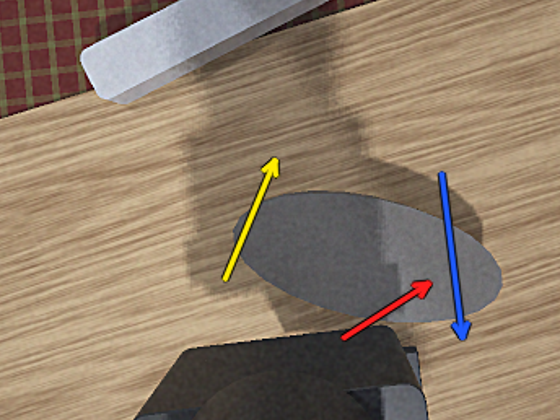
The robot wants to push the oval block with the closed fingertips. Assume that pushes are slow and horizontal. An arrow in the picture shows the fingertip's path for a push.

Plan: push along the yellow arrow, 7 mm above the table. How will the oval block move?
It slides, and turns clockwise by about 35° (seen from above).
